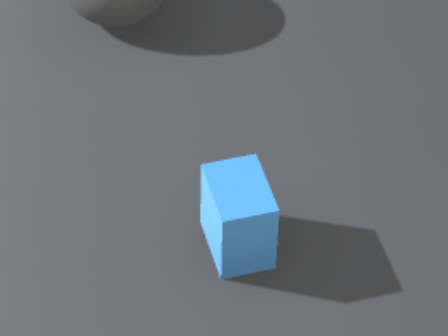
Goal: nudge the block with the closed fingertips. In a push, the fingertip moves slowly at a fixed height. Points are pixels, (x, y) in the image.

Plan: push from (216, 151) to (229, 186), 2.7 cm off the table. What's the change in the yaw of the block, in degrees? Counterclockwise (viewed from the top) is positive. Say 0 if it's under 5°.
0
